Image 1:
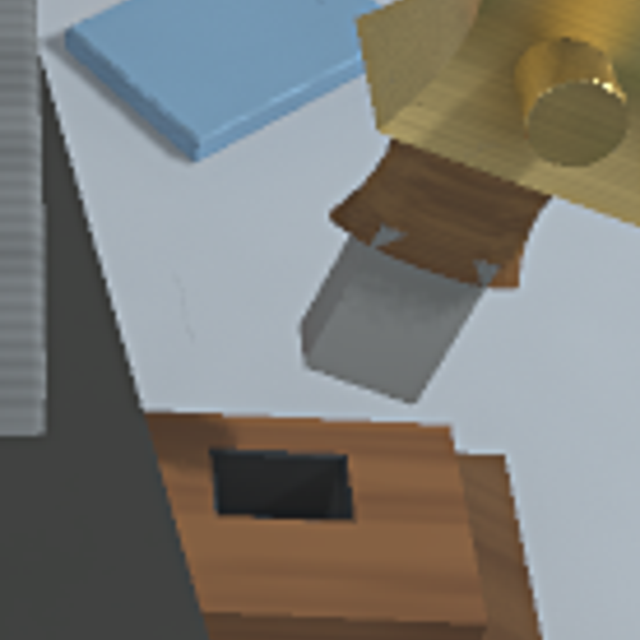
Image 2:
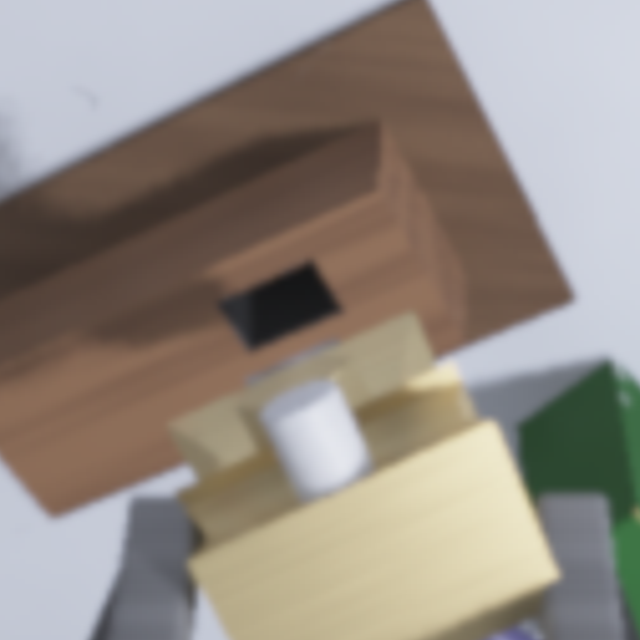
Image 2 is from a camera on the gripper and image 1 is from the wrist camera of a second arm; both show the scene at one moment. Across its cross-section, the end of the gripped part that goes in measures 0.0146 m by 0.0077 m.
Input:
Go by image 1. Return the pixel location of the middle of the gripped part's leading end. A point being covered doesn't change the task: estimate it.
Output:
(355, 367)
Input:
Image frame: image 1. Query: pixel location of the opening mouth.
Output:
(281, 484)
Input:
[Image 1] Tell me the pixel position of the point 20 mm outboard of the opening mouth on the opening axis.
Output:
(307, 381)
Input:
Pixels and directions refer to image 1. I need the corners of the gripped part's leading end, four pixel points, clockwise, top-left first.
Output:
(299, 331), (404, 367), (411, 405), (304, 367)
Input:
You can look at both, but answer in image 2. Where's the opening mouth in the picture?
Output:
(280, 307)
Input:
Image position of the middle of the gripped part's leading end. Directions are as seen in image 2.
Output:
(301, 380)
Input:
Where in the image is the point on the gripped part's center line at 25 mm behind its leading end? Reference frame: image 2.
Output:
(321, 431)
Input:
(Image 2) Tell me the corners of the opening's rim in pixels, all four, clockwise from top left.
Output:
(218, 303), (311, 261), (341, 311), (250, 350)
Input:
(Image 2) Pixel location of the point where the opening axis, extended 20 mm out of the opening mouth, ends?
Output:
(270, 378)
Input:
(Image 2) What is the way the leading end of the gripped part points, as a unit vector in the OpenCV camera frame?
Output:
[-0.16, -0.38, 0.91]
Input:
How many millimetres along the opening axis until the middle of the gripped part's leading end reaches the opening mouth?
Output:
23.4 mm
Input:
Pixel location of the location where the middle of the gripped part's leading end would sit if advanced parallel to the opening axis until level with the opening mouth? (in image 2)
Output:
(310, 296)
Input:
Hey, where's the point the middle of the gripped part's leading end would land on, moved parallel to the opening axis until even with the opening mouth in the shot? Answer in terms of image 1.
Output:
(322, 488)
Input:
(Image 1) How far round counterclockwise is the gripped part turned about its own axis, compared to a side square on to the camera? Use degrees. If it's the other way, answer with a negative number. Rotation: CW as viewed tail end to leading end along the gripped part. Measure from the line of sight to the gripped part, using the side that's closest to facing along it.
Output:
22
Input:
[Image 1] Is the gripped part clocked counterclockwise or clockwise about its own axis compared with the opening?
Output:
clockwise
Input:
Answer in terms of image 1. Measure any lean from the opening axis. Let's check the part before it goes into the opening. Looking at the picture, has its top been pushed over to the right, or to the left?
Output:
Right
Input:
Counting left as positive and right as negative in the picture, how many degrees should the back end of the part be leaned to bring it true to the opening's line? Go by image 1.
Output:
13°
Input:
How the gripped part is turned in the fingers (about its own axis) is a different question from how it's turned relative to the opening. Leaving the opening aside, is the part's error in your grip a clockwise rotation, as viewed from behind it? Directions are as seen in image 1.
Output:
No
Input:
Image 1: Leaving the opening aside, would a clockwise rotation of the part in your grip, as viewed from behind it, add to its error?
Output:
No
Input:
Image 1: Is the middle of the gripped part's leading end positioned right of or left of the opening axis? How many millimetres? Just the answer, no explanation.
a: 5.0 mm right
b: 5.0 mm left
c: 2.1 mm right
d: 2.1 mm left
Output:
a
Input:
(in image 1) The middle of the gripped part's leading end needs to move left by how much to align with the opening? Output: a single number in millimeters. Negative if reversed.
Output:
5.0
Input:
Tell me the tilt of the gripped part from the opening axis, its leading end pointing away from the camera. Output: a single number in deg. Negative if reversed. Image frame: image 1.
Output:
-16
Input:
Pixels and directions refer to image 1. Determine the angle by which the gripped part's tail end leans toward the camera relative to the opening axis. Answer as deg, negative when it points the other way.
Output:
-16
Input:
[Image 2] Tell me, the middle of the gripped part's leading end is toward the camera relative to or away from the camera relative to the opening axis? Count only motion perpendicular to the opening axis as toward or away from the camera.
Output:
toward
